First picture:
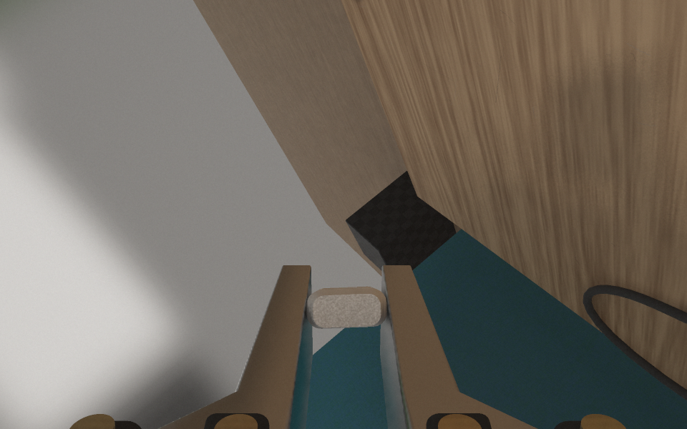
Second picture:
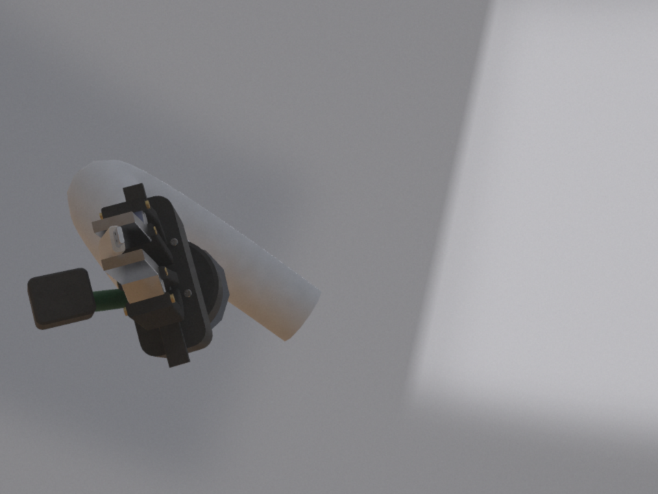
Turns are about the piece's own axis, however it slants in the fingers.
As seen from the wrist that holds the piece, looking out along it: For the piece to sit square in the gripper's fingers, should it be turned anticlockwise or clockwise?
clockwise
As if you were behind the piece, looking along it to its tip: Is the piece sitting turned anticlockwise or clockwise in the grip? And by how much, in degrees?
anticlockwise, 2°
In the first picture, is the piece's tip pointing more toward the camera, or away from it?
away
